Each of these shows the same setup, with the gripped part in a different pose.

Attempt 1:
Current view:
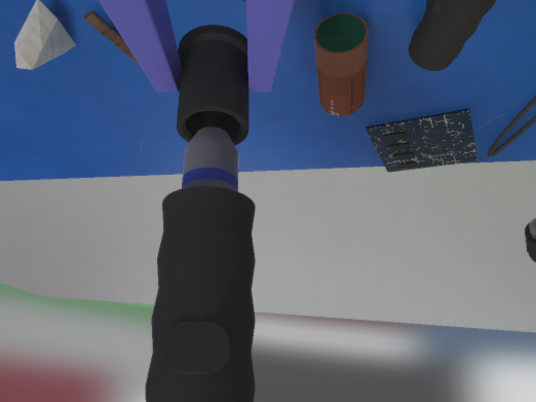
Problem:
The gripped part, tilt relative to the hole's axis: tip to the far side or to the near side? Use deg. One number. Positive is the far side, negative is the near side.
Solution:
0
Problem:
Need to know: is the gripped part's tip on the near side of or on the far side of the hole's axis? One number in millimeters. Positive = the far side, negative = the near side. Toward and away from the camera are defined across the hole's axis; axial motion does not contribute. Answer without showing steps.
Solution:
0.0
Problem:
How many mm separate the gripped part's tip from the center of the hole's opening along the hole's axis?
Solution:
2.2 mm

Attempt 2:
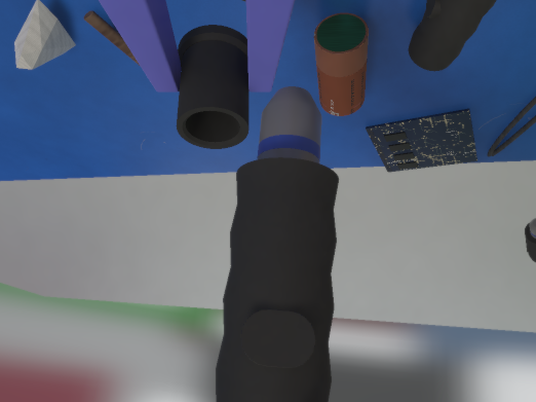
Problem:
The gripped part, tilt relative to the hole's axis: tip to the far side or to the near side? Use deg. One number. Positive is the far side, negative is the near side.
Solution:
-7
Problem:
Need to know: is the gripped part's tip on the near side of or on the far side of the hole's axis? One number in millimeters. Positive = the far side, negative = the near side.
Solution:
-15.6
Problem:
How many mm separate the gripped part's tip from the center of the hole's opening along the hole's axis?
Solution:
0.8 mm

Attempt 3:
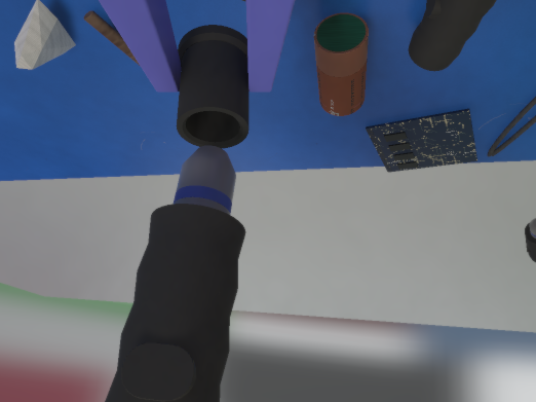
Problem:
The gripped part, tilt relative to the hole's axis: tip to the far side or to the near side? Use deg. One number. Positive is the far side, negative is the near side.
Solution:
3
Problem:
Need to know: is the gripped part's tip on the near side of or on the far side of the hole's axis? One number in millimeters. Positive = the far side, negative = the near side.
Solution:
0.1
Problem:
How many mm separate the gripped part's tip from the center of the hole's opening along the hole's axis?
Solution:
8.4 mm

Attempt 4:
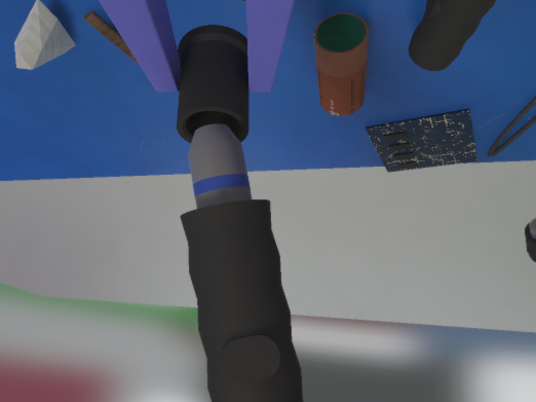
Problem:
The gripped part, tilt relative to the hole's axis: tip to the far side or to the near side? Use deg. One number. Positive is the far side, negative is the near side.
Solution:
-16
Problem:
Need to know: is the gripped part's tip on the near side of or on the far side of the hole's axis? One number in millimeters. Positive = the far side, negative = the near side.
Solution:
-4.7
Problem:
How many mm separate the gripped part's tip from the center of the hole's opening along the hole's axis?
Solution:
3.4 mm

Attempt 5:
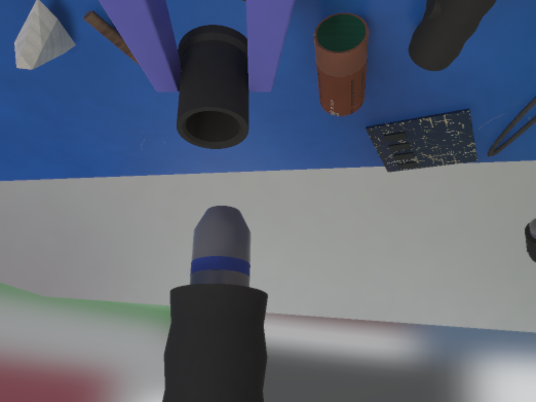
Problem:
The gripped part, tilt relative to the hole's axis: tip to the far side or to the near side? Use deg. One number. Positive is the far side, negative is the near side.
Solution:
-2
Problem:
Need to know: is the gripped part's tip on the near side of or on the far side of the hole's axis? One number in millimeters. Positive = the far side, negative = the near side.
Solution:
2.0
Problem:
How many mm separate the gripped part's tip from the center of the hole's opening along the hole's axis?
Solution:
24.6 mm

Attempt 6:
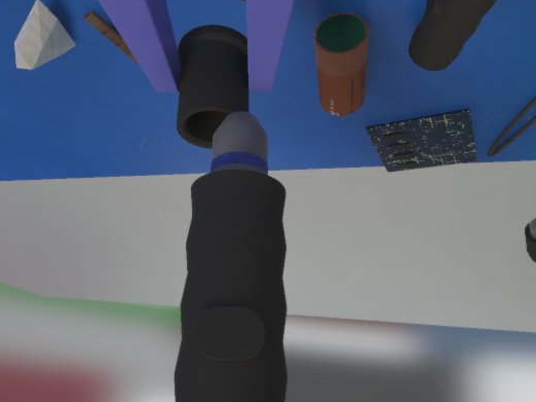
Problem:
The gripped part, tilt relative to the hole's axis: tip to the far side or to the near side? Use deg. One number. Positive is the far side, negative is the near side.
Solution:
0
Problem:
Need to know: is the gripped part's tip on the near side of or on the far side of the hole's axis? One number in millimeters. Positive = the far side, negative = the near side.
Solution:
-4.7
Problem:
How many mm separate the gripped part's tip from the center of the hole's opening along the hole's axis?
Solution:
0.3 mm

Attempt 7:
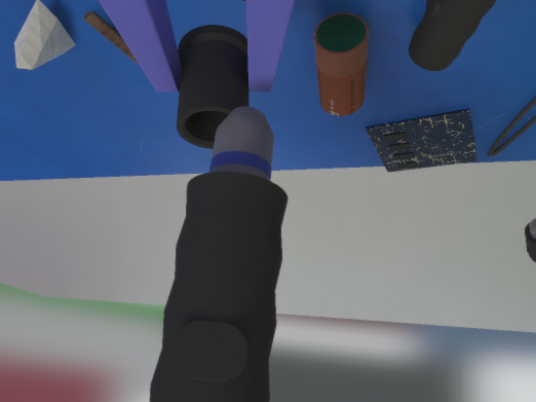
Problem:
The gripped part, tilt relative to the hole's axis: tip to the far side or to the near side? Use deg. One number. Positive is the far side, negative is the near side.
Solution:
-3
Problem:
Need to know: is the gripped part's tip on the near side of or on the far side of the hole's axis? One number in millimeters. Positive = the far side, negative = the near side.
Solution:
-11.8
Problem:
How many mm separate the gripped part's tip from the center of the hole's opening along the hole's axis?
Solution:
3.9 mm

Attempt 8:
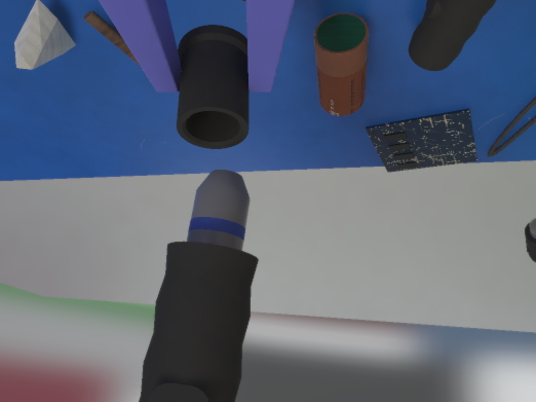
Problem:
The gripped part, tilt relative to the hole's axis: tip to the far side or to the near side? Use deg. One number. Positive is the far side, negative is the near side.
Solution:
-8
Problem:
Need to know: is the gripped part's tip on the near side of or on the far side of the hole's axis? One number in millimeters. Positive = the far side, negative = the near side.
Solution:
2.4
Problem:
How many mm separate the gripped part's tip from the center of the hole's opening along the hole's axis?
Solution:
13.5 mm
